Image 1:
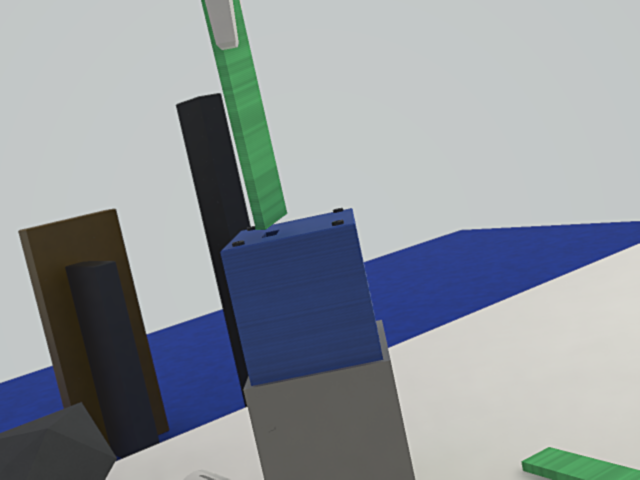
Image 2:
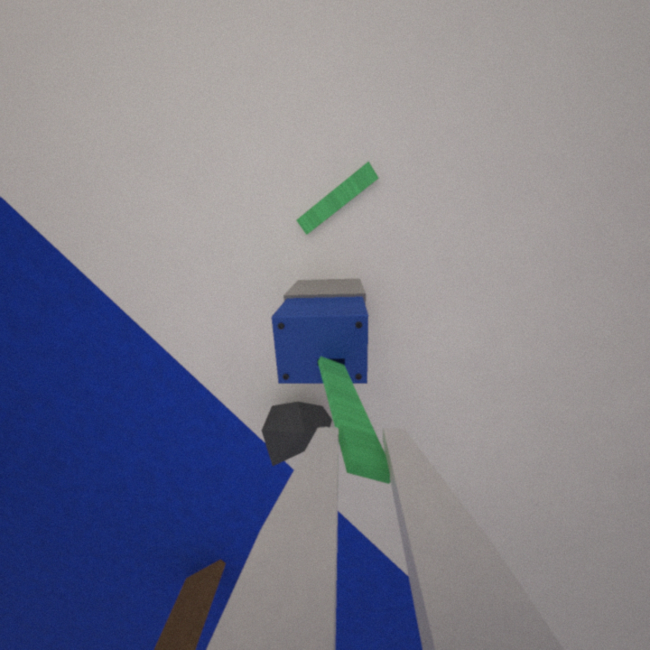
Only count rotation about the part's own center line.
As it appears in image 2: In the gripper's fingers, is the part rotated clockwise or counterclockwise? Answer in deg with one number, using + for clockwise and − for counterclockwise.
28
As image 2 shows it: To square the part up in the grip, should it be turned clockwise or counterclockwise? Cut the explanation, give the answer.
Counterclockwise
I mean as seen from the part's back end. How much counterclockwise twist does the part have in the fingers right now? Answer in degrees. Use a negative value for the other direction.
-28
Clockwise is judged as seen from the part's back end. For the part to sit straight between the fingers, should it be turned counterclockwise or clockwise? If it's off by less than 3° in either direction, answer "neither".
Counterclockwise
